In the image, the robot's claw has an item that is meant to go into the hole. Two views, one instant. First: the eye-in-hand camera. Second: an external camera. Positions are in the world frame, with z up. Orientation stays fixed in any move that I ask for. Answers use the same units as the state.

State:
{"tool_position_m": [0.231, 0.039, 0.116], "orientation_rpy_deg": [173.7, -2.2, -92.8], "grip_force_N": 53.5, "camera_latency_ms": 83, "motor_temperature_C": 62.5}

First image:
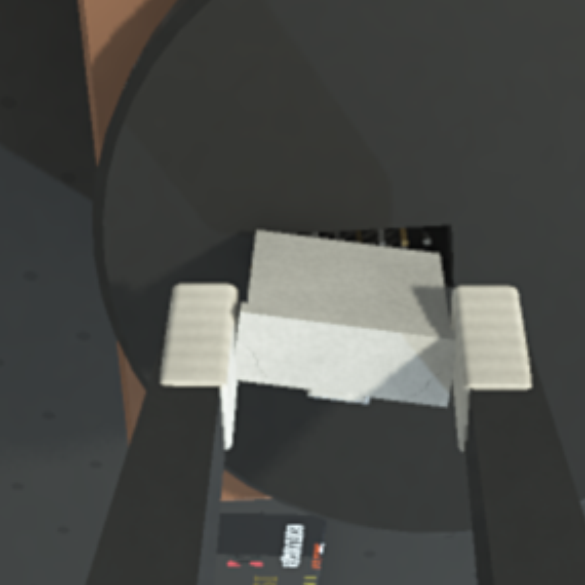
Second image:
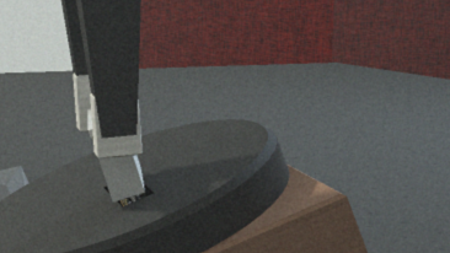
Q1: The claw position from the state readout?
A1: [0.231, 0.039, 0.116]
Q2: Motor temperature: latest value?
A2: 62.5 C
